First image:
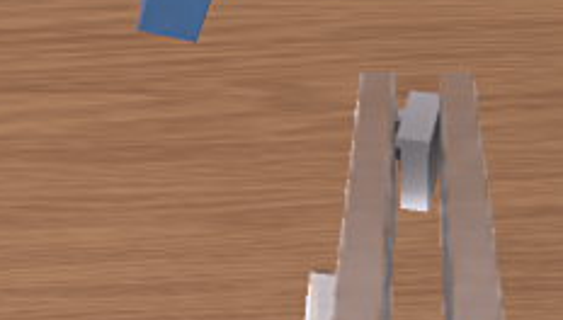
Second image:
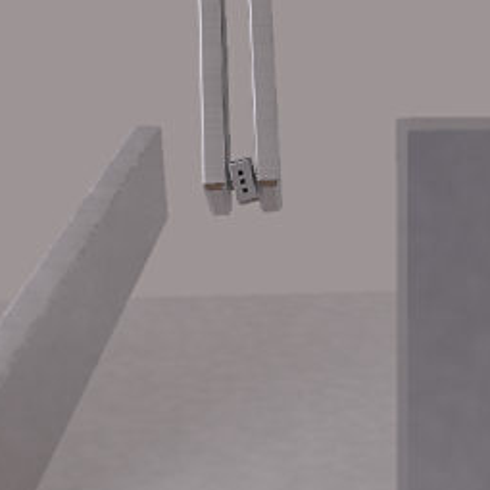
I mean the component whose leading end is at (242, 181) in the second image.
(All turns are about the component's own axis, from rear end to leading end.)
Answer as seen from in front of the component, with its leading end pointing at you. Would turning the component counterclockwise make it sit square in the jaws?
No

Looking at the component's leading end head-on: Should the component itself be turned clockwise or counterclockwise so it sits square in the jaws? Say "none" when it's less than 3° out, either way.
Clockwise

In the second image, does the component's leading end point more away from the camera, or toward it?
Toward

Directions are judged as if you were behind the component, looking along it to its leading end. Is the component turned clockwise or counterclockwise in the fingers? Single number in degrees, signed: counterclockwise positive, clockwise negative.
-11.0

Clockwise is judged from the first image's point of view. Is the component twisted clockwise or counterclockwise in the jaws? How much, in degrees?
Clockwise, 11.0°
